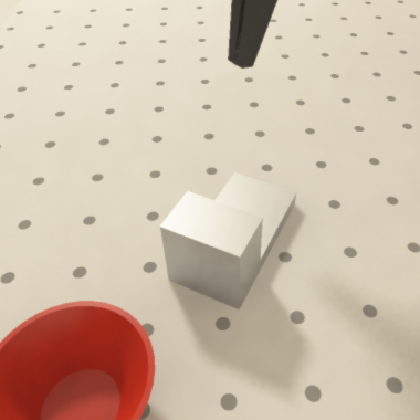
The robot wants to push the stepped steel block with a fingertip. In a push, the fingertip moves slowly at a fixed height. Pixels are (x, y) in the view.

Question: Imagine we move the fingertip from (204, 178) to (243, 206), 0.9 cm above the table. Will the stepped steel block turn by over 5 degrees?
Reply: Yes
